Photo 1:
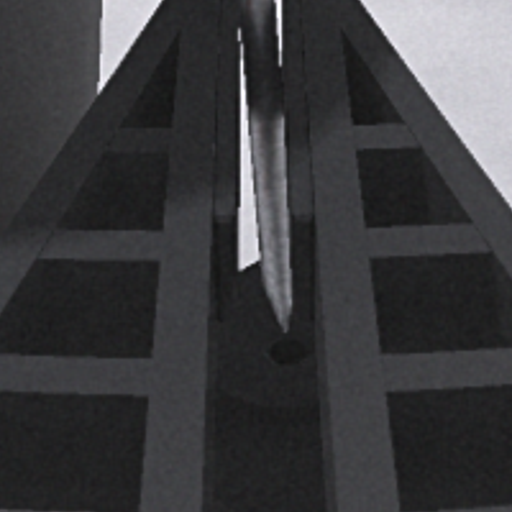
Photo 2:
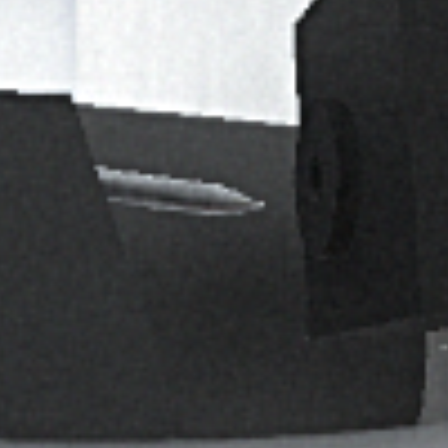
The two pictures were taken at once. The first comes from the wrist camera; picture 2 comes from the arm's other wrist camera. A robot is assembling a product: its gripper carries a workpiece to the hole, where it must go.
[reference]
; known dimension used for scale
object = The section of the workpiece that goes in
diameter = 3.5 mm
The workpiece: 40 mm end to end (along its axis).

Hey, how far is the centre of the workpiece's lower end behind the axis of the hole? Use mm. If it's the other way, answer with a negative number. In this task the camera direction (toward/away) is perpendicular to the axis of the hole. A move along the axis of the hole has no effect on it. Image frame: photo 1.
-5.0
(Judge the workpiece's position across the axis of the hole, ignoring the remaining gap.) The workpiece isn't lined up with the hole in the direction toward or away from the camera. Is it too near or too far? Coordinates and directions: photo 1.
Too near
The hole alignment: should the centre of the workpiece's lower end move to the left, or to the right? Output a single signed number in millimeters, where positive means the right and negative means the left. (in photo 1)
0.3
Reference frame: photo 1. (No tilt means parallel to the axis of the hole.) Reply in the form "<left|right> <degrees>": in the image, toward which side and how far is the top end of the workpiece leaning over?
left 4
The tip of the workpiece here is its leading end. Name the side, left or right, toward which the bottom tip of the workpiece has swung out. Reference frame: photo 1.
right
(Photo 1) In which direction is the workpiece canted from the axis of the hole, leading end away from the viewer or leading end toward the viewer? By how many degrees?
Toward, 21°
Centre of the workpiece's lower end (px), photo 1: (284, 331)
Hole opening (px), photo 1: (288, 347)
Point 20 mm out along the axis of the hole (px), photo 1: (286, 192)
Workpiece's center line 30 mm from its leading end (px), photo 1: (258, 27)
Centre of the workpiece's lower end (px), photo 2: (263, 206)
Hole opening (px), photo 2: (314, 178)
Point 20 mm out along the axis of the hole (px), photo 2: (136, 179)
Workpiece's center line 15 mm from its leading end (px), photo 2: (128, 188)
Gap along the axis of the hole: 6.7 mm
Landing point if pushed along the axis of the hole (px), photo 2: (324, 204)
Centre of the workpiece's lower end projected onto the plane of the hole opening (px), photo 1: (285, 380)
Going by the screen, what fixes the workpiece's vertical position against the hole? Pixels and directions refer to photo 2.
Bring it higher
